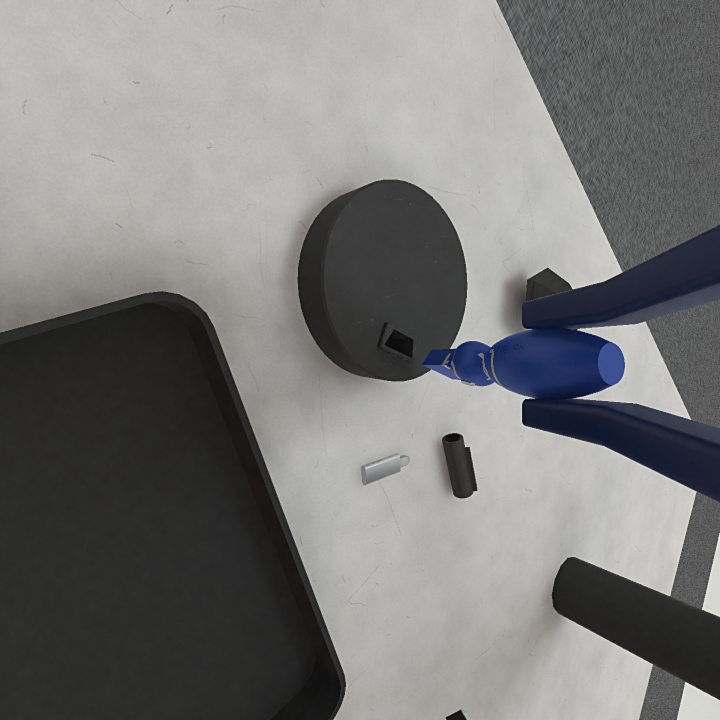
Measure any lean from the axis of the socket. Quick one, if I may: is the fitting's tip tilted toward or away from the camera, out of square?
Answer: Away

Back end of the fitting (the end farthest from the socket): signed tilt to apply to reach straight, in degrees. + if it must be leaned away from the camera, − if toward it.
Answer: 10°

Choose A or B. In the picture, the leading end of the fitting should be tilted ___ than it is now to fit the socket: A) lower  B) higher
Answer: B

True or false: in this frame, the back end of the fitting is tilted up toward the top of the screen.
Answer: True

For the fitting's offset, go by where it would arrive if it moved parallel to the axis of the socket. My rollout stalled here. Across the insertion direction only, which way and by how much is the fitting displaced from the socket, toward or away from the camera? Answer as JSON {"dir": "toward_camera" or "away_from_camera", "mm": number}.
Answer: {"dir": "away_from_camera", "mm": 10.8}

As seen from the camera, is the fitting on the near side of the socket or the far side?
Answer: far

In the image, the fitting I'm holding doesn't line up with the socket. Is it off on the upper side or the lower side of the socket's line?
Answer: lower

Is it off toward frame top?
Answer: No

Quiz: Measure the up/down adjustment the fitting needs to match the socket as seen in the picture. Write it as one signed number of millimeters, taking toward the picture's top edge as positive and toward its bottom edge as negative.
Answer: +7.5 mm
